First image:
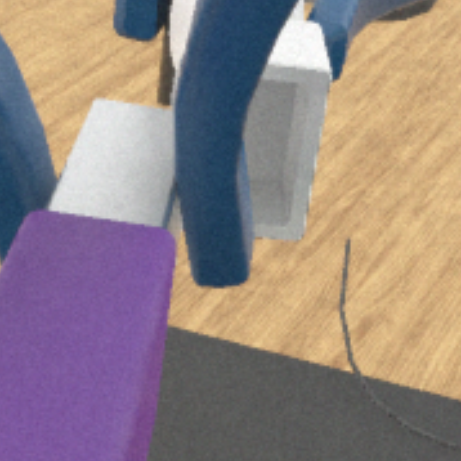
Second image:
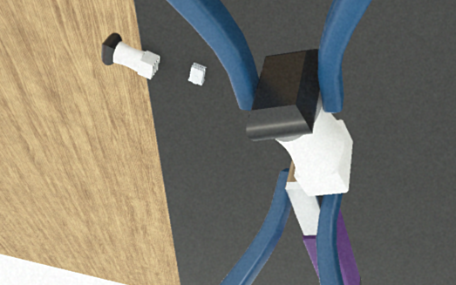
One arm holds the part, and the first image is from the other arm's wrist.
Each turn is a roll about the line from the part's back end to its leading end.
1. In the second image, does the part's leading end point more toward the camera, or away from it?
away
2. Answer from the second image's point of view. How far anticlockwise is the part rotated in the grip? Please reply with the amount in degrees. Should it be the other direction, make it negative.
0
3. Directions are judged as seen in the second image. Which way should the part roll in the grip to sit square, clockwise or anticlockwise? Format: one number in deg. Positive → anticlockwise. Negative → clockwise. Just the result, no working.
0
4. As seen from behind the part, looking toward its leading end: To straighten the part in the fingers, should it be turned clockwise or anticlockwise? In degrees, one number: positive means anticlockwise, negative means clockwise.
0
